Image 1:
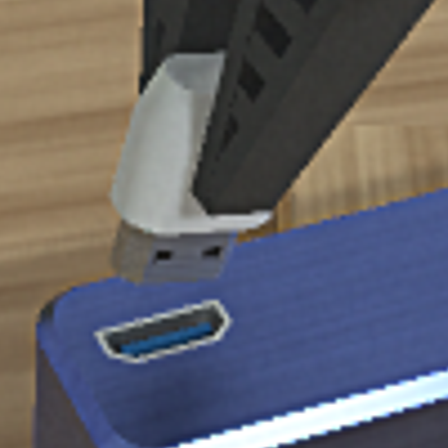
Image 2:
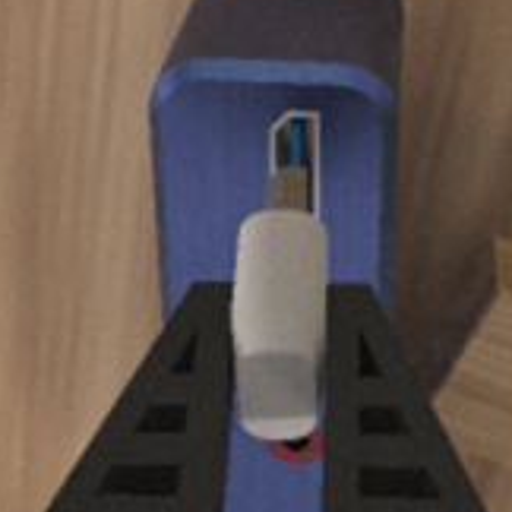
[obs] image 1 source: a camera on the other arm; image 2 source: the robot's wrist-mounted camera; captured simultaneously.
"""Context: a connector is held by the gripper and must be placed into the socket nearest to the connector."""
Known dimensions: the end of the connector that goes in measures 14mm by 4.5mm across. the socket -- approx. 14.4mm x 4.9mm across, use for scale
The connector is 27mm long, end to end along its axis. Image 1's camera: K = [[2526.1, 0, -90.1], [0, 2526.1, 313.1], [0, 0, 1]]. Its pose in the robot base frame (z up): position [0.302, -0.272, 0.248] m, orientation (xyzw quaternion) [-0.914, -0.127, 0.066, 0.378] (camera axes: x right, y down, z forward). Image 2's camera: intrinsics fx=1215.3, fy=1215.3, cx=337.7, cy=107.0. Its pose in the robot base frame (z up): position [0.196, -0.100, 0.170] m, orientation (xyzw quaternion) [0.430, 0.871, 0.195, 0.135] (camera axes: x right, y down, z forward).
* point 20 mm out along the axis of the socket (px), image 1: [175, 207]
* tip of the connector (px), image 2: [288, 207]
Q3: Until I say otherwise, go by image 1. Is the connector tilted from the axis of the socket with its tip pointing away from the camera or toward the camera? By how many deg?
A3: 9° toward
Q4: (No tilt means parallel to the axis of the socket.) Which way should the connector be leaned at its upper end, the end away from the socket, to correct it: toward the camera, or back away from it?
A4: Toward the camera
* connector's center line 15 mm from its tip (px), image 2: [282, 304]
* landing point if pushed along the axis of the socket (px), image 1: [166, 332]
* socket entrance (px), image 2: [294, 166]
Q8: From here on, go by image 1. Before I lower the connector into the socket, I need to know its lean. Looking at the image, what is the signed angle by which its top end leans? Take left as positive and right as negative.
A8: -11°
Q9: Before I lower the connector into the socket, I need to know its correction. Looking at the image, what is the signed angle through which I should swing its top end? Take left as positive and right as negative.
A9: 11°
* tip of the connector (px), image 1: [170, 272]
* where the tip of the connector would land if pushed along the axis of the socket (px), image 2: [296, 166]
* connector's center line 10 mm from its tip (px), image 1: [191, 201]
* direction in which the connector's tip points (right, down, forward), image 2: [0.01, -0.65, 0.76]
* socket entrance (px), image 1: [166, 333]
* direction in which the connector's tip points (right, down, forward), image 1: [-0.18, 0.78, 0.59]
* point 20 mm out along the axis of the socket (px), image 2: [277, 254]
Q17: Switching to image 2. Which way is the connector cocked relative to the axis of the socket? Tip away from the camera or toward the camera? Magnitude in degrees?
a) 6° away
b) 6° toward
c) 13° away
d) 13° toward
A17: d
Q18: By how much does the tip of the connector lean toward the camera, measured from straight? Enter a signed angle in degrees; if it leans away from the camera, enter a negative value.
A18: 13°
